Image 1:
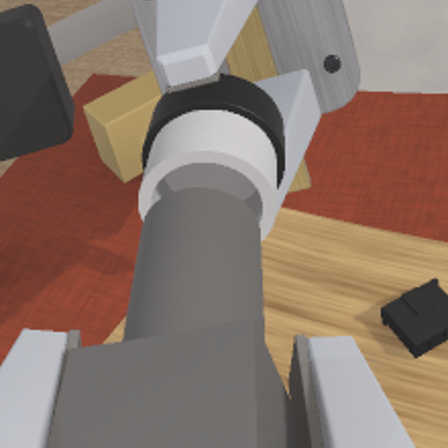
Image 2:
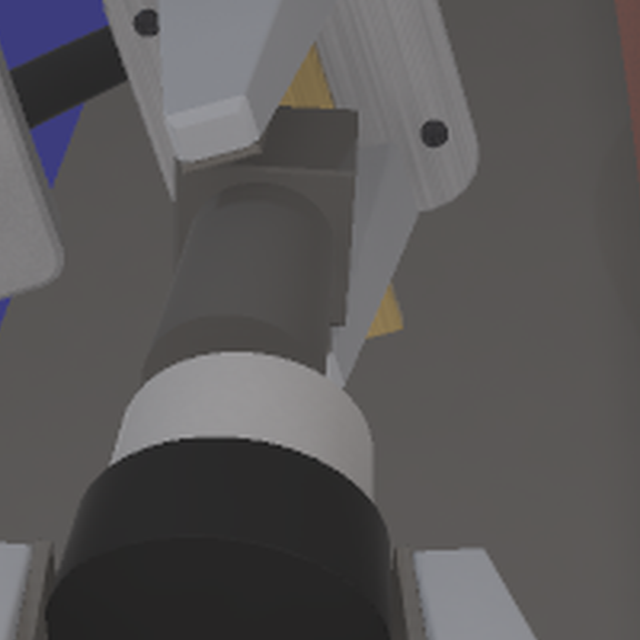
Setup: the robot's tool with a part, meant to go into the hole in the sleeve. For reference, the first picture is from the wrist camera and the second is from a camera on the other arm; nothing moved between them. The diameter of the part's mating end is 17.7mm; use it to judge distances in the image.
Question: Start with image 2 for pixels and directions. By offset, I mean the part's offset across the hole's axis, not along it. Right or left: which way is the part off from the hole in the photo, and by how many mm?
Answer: Left, 2 mm

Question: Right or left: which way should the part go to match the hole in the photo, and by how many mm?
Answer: Right, 2 mm

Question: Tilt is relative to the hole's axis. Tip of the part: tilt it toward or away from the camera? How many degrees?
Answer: Away, 2°

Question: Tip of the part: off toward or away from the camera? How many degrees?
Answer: Toward, 2°

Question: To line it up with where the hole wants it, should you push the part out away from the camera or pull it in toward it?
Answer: Pull in

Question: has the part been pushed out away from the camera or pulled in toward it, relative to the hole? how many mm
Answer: pushed out away from the camera, 1 mm
